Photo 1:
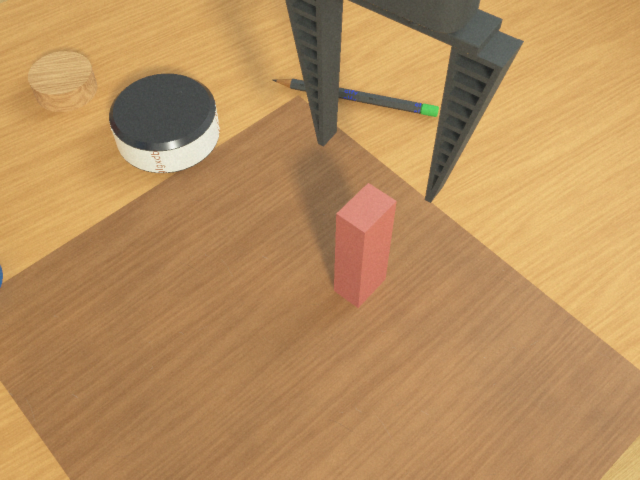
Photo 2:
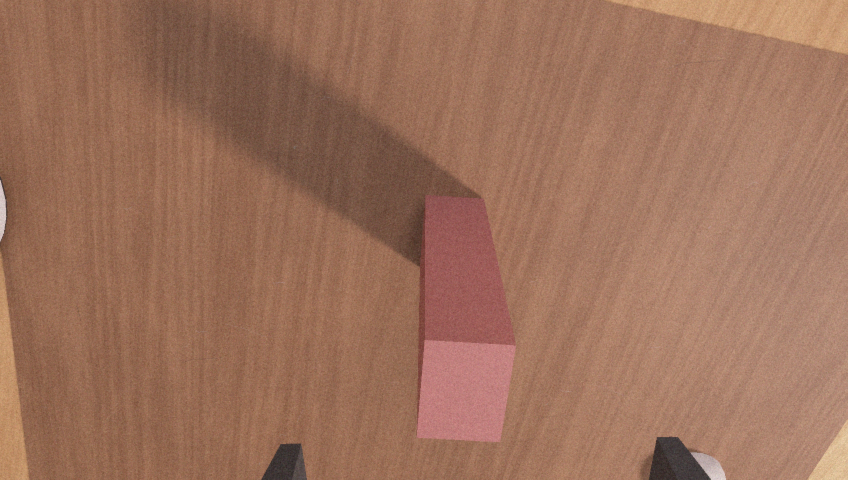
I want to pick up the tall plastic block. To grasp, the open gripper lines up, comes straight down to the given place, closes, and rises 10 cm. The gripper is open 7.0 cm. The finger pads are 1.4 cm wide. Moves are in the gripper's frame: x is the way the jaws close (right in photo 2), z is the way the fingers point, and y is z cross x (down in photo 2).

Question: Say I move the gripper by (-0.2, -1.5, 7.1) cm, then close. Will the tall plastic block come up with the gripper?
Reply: No

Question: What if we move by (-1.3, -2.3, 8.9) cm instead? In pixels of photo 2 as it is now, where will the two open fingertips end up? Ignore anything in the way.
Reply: (305, 198) and (526, 193)

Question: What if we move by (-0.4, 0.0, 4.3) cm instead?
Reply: (318, 343) and (581, 338)

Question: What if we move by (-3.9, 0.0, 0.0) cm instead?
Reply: (116, 472) and (459, 466)

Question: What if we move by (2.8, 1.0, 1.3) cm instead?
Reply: (440, 453) and (748, 448)
